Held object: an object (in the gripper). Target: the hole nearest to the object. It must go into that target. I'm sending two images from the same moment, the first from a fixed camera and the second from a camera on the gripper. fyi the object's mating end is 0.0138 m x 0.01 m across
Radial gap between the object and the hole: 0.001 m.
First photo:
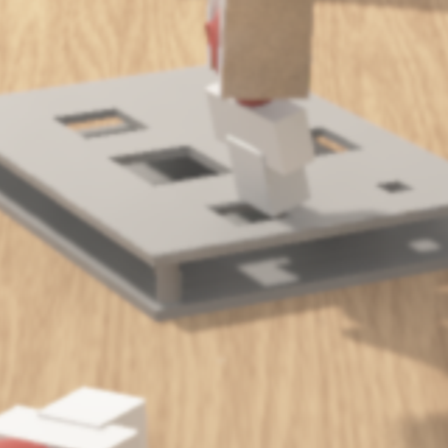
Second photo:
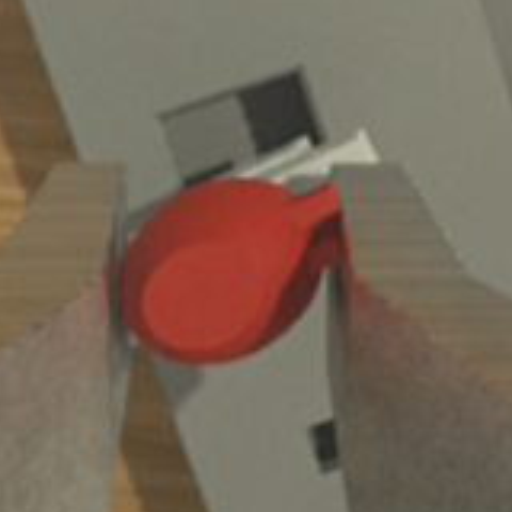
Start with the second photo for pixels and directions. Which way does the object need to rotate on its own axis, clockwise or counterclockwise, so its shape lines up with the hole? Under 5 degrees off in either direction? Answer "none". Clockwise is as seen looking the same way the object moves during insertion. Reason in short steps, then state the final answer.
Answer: Across its tip, its midline runs from (249, 164) to (287, 245)
Matched to the hole, that would run from (254, 162) to (282, 248)
So it's rolled about 8° counterclockwise
So: Clockwise

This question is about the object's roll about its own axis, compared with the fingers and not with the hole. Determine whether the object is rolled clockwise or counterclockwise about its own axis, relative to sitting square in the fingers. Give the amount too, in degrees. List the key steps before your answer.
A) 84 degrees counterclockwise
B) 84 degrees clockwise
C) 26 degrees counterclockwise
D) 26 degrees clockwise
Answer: Across its tip, its midline runs from (249, 164) to (287, 245)
Square in the fingers, that would run from (268, 160) to (268, 249)
So it's rolled about 26° counterclockwise
So: C

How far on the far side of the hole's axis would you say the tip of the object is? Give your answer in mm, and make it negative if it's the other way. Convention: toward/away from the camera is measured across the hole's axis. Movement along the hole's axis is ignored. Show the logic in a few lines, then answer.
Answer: The second photo: tip at (268, 205), hole at (245, 147)
The first photo: tip at (274, 199), hole at (248, 211)
Let g be the gap along the axis, d the offset away from the second photo's camera, and s the offset to the right in the second photo
s ≈ 1.3 mm
In the second photo it looks 6.4 mm out along the axis: 0.27 g + 0.96 d - 0.02 s = 6.4
In the first photo it looks 2.5 mm out along the axis: 0.96 g + 0.08 d + 0.28 s = 2.5
Solving: g = 1.7 mm, d = 6.2 mm
So: 6.2

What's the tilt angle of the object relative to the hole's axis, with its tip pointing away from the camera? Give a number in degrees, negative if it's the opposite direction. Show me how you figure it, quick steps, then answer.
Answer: Tip at (268, 205)
30 mm back along its center line: (231, 256)
If it were straight, that would be at (288, 314)
The difference has a component of 63.3 px toward the camera
At about 11.33 px/mm, that's 63.3 / 11.33 = 5.6 mm
Its rear end leans asin(5.6 / 30) = 11° that way, so its tip points away from the camera
So: 11

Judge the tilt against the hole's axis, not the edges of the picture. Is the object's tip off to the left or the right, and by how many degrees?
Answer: The right, 8°

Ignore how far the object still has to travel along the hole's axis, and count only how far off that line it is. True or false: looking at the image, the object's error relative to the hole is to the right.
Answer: True
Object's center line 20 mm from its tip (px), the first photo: (258, 117)
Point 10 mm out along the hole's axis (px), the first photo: (247, 166)
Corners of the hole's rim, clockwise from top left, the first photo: (208, 206), (258, 198), (289, 216), (239, 225)
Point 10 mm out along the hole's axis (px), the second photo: (250, 174)
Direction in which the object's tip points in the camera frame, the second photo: [0.14, 0.01, 0.99]
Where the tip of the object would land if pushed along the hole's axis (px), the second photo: (267, 200)
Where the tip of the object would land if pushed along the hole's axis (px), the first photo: (274, 206)

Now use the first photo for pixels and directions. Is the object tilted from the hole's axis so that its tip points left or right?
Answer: Right

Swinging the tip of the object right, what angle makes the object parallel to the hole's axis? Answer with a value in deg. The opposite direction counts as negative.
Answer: -8

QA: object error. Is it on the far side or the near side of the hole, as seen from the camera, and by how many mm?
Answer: Far side, 3.0 mm

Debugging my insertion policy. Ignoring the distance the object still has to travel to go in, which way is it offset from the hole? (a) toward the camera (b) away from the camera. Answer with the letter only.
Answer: b

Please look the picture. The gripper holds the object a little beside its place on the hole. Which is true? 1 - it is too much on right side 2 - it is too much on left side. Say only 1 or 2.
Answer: 1
